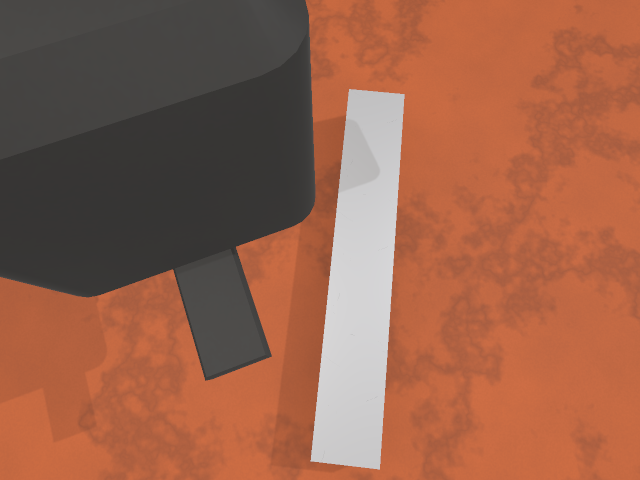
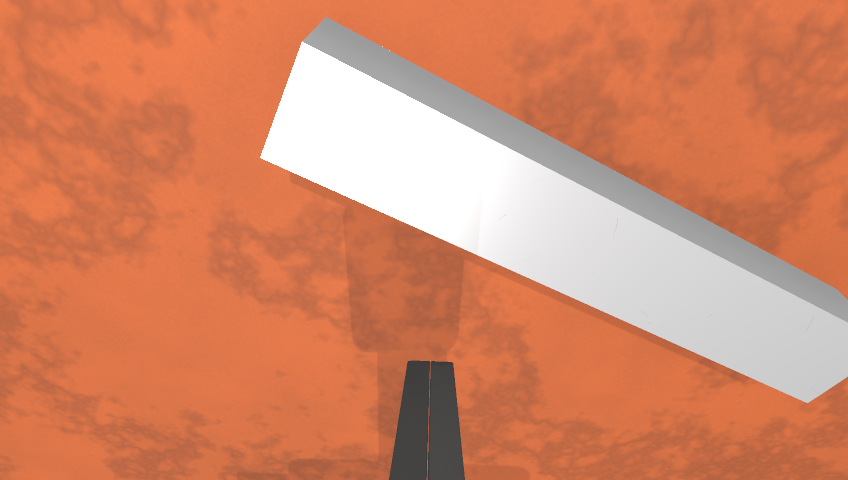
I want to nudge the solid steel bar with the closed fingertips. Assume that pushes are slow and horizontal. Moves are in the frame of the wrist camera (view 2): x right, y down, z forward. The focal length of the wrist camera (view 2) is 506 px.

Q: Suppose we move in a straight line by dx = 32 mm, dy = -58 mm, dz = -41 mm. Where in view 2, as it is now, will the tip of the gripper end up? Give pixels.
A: (593, 139)

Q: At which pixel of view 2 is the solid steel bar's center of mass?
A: (597, 234)

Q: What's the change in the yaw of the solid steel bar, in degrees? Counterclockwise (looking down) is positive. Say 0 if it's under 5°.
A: -30

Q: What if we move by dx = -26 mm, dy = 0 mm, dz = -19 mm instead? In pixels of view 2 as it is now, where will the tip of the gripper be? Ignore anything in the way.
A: (325, 394)

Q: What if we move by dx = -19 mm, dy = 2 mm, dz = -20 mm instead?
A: (352, 401)
